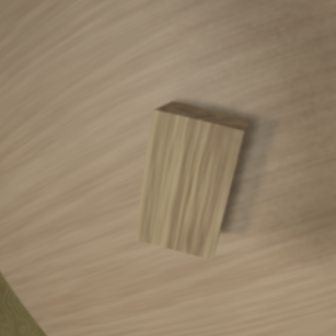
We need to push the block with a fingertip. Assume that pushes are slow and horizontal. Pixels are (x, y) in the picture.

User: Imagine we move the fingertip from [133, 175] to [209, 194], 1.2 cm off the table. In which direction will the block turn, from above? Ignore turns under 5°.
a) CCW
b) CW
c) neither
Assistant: a
